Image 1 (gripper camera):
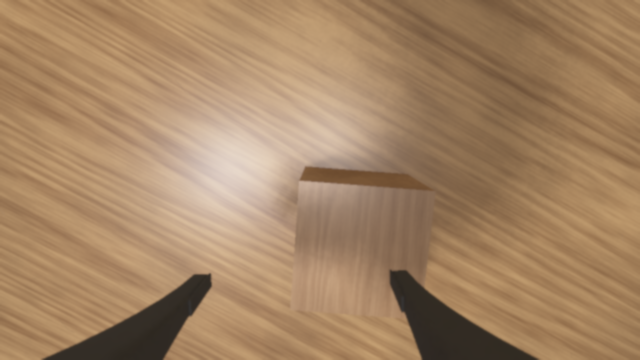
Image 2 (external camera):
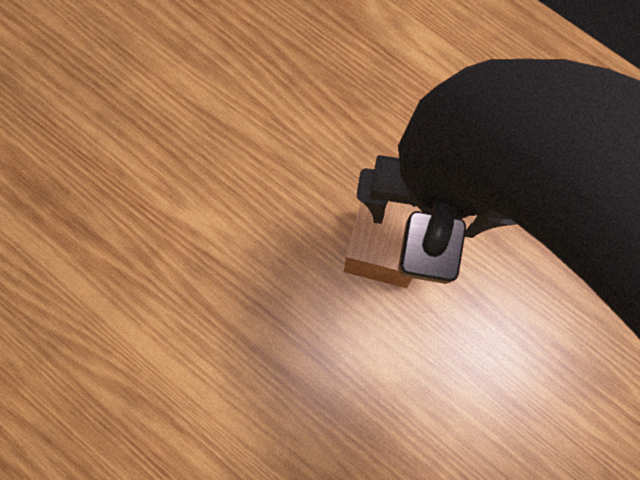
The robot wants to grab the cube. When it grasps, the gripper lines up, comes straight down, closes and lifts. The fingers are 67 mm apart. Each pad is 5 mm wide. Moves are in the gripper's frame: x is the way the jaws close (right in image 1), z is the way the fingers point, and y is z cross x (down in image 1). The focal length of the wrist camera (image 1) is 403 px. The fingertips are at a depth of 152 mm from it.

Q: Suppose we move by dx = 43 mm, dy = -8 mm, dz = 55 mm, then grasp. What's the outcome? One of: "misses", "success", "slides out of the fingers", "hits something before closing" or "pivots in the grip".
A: hits something before closing

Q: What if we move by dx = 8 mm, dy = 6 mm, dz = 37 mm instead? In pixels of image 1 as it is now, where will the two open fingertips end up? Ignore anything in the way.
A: (250, 261) and (393, 258)

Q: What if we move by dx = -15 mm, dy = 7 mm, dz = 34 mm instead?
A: (200, 266) and (345, 263)
